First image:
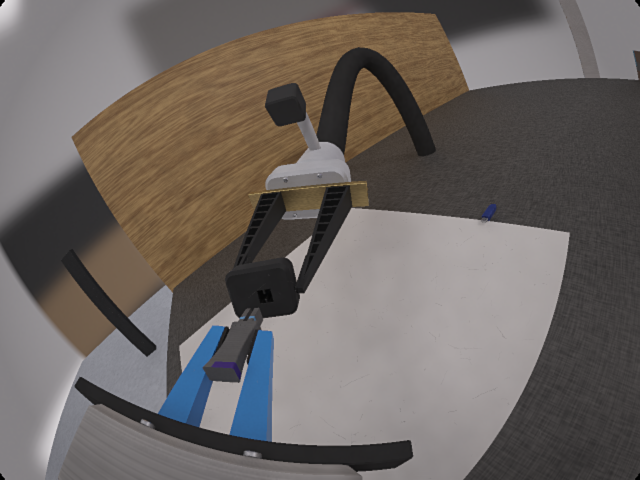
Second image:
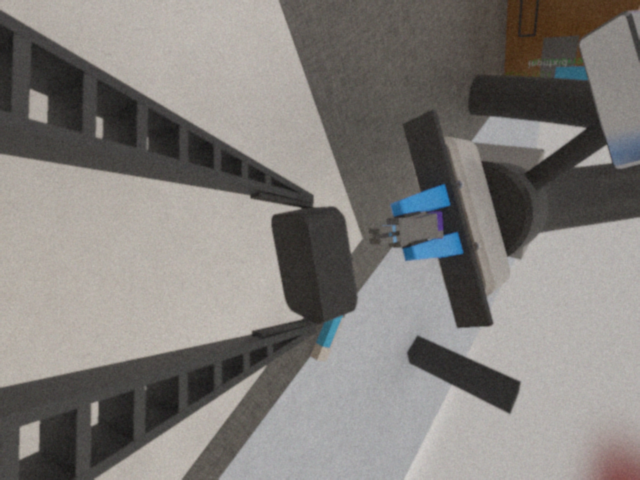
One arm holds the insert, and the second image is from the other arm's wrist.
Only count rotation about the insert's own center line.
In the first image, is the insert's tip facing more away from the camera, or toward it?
away
